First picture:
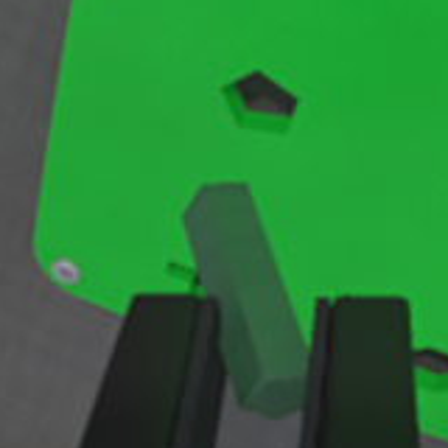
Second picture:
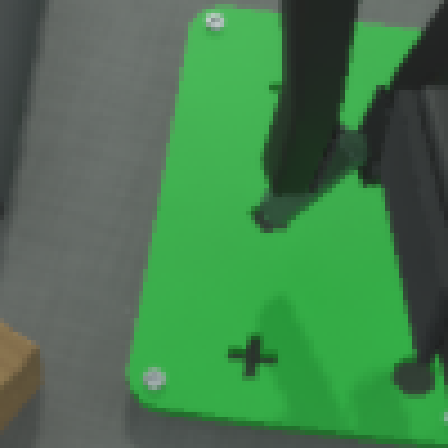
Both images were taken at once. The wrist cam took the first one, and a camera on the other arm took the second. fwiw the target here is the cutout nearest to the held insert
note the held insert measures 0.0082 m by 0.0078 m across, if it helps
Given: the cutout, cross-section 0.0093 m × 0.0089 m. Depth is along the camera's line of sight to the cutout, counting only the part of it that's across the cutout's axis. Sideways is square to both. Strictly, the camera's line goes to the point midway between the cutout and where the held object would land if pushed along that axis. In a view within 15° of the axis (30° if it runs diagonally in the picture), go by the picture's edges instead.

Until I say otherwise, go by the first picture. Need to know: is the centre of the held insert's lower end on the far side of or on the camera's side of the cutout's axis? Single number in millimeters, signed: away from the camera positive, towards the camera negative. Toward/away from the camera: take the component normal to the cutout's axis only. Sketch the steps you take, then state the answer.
The first picture: tip at (218, 203), cutout at (260, 104)
The second picture: tip at (273, 210), cutout at (271, 215)
Let g be the gap along the axis, d the offset away from the first picture's camera, and s the offset to the right in the first picture
s ≈ 0.5 mm
In the first picture it looks 11.6 mm out along the axis: 0.68 g + 0.74 d = 11.6
In the second picture it looks 1.1 mm out along the axis: 0.52 g - 0.85 d - 0.06 s = 1.1
Solving: g = 11.1 mm, d = 5.5 mm
So: +5.5

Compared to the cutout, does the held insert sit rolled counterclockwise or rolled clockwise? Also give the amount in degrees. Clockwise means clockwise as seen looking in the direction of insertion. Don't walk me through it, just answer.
21 degrees counterclockwise
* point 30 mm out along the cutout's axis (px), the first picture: (168, 298)
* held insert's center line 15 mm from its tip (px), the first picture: (252, 305)
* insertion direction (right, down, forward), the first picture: [0.17, -0.66, 0.73]
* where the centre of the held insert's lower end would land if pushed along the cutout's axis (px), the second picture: (268, 237)
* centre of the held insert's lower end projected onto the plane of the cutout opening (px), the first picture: (249, 137)
